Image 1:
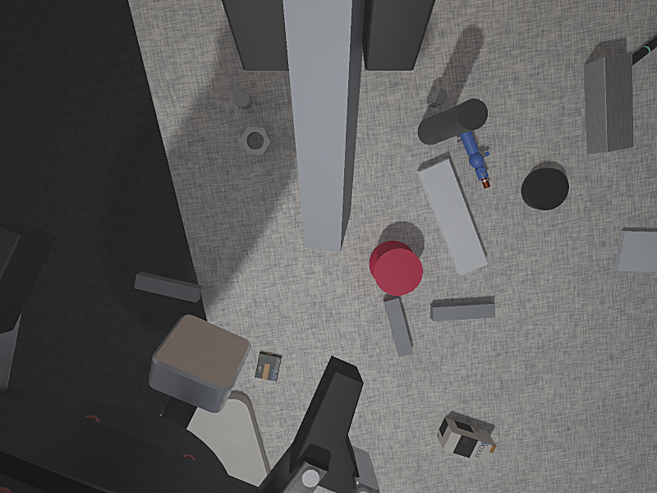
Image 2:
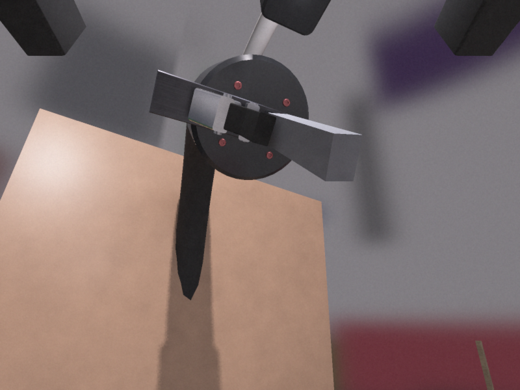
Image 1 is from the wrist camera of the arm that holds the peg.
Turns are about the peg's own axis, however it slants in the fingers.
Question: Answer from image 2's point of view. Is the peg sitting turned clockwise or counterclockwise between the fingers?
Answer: counterclockwise
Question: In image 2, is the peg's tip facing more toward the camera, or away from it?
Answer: toward
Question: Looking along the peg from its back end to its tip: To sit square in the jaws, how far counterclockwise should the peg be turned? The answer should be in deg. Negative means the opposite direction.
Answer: +13
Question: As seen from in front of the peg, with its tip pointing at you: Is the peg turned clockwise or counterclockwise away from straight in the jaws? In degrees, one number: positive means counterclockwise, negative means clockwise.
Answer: +13
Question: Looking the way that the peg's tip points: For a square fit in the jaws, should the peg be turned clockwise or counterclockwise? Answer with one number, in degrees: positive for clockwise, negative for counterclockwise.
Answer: -13
